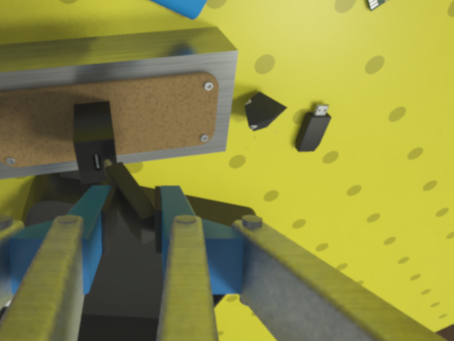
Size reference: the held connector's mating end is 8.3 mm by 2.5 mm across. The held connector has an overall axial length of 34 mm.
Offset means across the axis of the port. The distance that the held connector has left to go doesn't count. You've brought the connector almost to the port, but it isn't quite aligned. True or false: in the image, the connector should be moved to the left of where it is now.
True
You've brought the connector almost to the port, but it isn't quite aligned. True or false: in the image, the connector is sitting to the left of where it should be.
False
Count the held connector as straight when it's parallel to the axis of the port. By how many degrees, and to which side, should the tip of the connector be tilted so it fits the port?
19° to the right
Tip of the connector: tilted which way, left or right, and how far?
19° to the left
